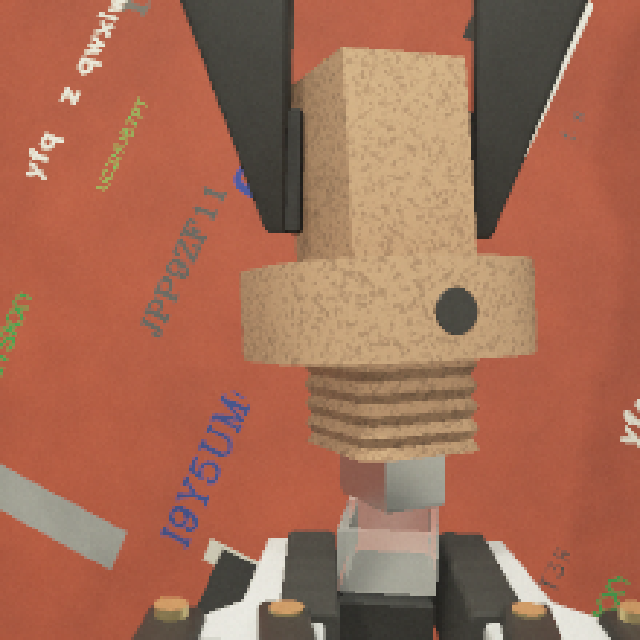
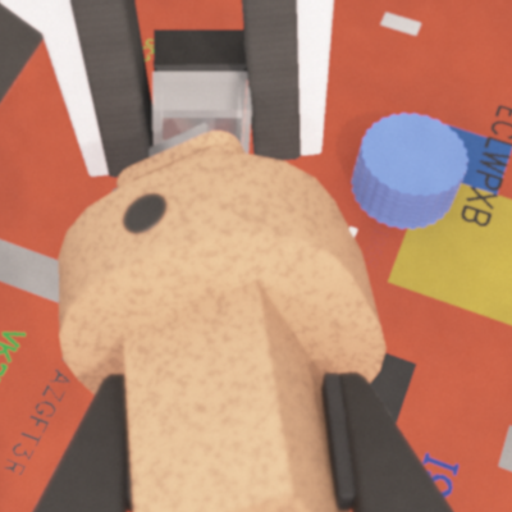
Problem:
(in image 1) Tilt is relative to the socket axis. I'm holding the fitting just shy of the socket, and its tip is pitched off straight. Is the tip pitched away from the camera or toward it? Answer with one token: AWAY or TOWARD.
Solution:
TOWARD
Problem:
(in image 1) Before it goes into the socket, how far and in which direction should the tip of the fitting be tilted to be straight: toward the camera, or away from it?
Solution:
2° away from the camera
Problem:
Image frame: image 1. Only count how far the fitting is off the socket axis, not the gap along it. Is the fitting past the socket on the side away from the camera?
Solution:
No
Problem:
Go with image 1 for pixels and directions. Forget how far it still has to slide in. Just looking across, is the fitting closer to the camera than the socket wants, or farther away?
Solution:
closer
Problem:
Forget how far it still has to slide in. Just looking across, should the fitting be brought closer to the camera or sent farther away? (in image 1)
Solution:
farther away
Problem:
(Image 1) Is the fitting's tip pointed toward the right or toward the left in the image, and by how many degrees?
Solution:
Toward the right, 4°
